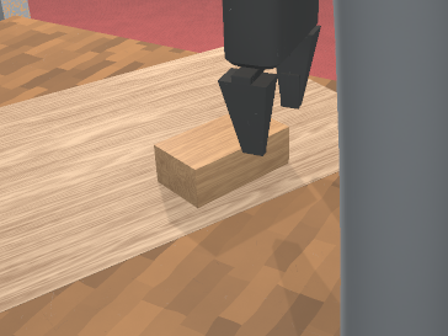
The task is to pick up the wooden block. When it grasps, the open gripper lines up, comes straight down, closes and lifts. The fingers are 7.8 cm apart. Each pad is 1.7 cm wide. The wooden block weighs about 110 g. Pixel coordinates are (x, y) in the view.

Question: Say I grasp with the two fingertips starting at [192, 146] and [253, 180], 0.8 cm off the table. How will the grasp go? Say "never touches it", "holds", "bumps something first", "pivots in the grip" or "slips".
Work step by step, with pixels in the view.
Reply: Way in: clear.
The fingers overlap it by 2.7 cm from their tips.
Width at the pads: 5.3 cm
Once gripped, the pads press on it head-on.
Weight: about 110 g
Center of mass: [223, 154], 0.1 cm horizontally from the middle of where it's gripped
The pads can hold that.
Answer: holds
